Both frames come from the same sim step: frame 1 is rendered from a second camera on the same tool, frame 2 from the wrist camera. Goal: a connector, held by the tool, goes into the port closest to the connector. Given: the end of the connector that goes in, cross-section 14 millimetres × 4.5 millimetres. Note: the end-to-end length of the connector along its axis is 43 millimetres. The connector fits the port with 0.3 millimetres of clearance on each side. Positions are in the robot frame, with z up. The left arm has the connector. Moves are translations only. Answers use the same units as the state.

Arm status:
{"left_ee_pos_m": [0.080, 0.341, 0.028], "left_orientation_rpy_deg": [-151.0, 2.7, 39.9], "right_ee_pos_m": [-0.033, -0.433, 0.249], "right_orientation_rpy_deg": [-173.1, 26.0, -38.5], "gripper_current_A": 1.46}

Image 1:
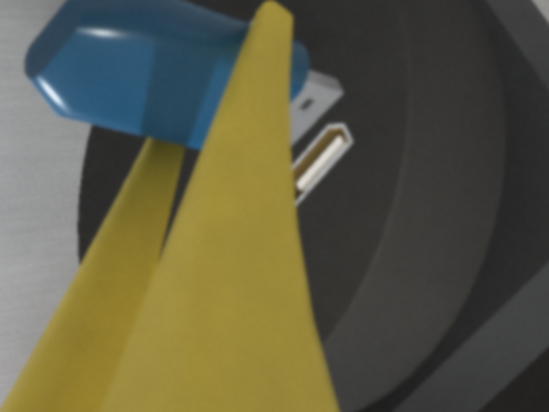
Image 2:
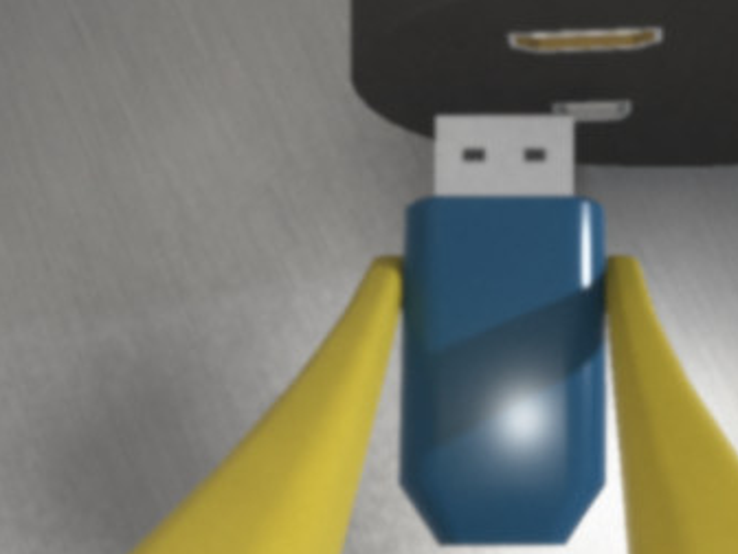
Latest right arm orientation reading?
[-173.1, 26.0, -38.5]
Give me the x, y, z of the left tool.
[0.080, 0.341, 0.028]
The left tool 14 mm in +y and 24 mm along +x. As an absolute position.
[0.104, 0.355, 0.028]
